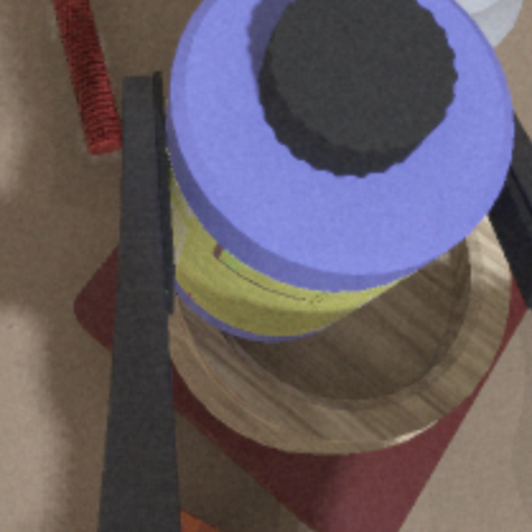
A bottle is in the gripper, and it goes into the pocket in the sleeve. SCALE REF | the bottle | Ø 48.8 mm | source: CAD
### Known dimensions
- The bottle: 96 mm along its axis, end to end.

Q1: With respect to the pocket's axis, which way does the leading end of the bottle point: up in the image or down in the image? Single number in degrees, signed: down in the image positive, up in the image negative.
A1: 0

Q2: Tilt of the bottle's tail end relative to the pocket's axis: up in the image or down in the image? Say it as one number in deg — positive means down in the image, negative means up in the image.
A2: 0

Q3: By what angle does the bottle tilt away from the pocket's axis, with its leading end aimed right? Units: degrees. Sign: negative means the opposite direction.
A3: -1

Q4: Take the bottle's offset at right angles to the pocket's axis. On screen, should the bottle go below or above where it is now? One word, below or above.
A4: below

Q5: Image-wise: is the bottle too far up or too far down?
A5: Too far up

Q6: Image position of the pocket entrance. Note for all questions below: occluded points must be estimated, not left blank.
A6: (338,252)

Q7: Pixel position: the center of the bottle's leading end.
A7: (263,223)

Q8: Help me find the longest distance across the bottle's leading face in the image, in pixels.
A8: 214 px

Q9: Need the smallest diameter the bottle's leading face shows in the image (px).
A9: 198 px

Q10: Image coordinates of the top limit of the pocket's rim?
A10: (325,123)

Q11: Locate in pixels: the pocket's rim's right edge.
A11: (472,252)

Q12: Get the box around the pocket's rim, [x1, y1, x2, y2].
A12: [205, 123, 473, 399]

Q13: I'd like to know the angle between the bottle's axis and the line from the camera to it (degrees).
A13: 15°

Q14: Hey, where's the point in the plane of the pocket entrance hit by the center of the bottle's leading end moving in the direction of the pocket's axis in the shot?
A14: (262,224)
